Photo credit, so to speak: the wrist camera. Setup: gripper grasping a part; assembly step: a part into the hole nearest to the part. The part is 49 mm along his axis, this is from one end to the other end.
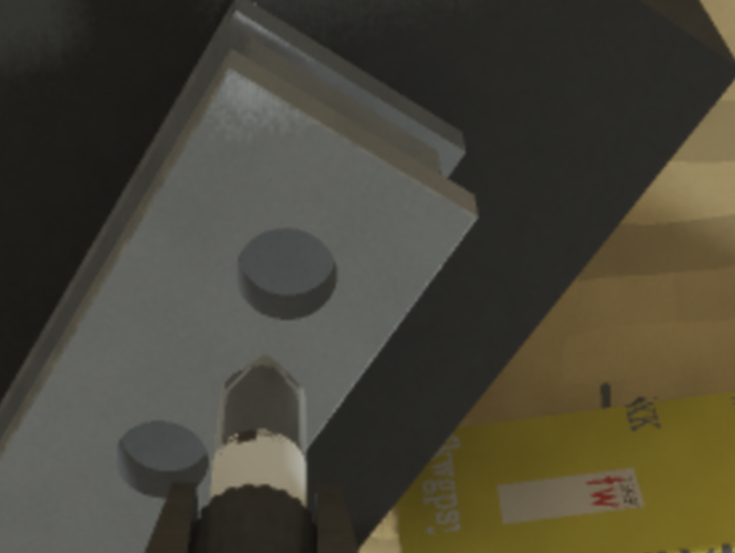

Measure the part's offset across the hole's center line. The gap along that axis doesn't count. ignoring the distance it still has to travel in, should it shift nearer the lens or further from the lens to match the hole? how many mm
nearer the lens, 4.2 mm
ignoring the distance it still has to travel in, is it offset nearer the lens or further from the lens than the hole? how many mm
further from the lens, 4.2 mm
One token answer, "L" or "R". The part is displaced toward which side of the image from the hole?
L
